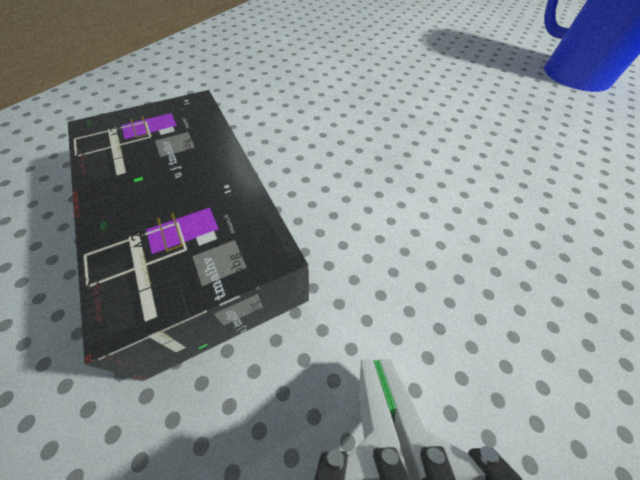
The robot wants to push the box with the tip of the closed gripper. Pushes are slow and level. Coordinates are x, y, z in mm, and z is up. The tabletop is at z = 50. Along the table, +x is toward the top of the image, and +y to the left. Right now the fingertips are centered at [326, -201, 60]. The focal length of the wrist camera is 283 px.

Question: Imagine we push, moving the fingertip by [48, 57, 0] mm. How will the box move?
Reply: It slides along with almost no turn.

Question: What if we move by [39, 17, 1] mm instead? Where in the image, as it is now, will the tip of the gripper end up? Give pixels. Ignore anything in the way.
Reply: [332, 293]
